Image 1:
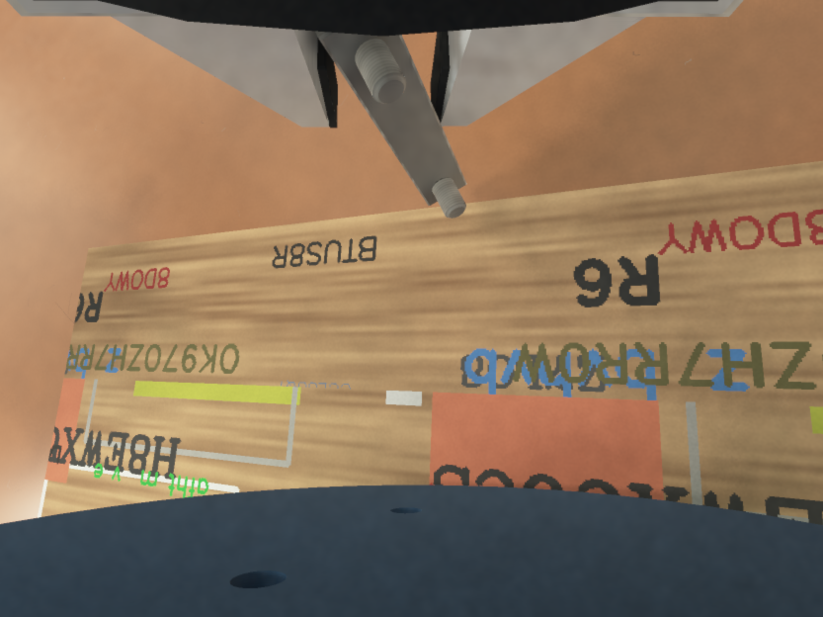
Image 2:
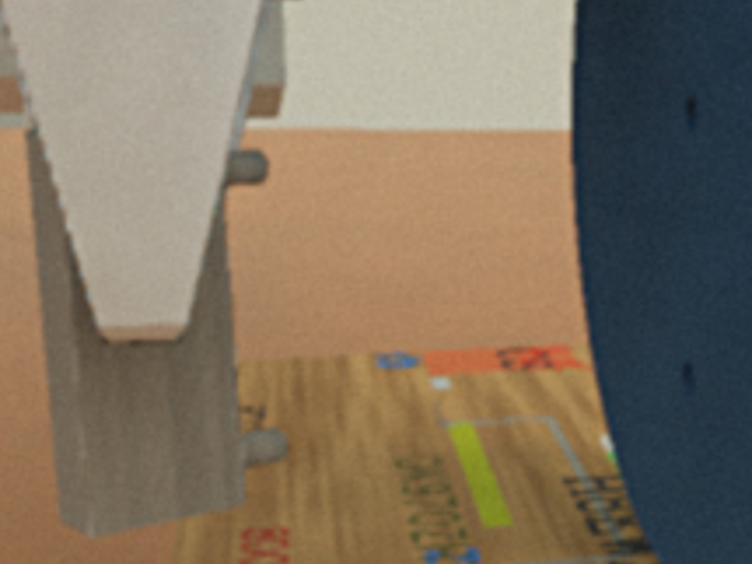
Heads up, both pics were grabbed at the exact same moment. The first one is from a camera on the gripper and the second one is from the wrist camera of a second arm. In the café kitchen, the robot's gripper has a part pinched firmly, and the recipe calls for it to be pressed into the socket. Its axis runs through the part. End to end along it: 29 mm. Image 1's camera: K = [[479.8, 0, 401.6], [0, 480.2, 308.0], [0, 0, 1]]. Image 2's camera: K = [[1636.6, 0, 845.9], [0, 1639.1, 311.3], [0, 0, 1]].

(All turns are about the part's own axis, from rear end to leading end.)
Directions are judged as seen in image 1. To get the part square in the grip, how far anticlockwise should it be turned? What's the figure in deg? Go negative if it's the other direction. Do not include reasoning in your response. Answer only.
-22.1
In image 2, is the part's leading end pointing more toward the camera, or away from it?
Away
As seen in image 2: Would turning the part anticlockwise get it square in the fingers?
Yes
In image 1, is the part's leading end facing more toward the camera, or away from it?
Toward
